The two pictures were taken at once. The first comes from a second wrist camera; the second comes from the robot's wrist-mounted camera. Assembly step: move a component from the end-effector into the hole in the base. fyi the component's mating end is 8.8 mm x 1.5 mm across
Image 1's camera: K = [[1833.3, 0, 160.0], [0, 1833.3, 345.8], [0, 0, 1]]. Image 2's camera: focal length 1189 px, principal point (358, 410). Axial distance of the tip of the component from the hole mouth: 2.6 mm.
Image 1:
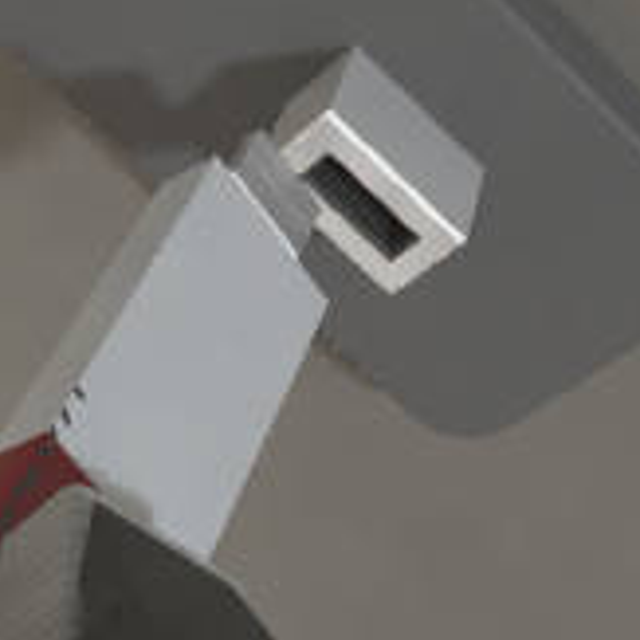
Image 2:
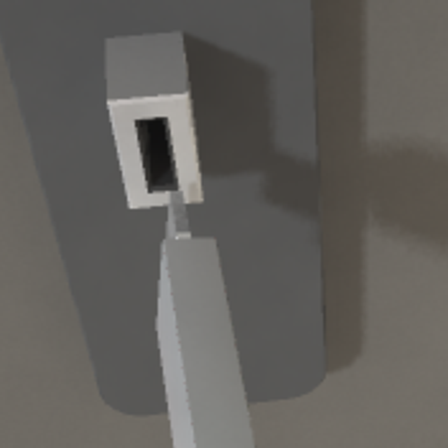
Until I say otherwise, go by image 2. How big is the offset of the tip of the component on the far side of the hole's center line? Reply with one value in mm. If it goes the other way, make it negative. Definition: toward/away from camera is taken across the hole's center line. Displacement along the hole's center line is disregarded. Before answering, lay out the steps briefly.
Image 2: tip at (173, 216), hole at (157, 156)
Image 1: tip at (284, 171), hole at (359, 207)
Let g be the gap along the axis, d the offset away from image 2's camera, and s the offset to the right in image 2
s ≈ 1.4 mm
In image 2 it looks 7.1 mm out along the axis: 0.64 g + 0.77 d - 0.01 s = 7.1
In image 1 it looks -0.8 mm out along the axis: 0.55 g - 0.45 d + 0.7 s = -0.8
Solving: g = 2.6 mm, d = 7.1 mm
Answer: 7.1
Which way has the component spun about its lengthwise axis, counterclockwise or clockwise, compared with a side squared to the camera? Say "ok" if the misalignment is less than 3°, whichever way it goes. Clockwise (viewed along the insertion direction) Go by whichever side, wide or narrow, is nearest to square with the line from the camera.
clockwise
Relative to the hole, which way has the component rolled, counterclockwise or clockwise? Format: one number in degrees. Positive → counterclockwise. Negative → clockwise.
-10
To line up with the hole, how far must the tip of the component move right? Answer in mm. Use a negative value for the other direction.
-1.4
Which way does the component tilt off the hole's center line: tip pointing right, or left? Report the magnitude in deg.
4° left
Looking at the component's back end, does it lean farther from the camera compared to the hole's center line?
yes
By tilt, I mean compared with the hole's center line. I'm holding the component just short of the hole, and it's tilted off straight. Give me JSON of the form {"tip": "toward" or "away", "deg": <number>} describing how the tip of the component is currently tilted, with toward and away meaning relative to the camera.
{"tip": "toward", "deg": 2}
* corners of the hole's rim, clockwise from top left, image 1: (306, 177), (329, 158), (413, 238), (390, 255)
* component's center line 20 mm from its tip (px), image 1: (208, 310)
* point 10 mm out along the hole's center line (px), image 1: (336, 273)
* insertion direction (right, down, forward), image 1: [0.27, -0.58, 0.77]
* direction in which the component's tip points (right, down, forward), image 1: [0.33, -0.58, 0.74]
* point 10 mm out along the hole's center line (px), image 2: (161, 214)
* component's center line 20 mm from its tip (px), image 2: (195, 344)
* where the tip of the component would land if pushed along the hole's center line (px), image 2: (172, 201)
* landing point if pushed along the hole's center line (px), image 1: (291, 155)
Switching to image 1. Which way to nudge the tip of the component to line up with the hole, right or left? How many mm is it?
6.9 mm right
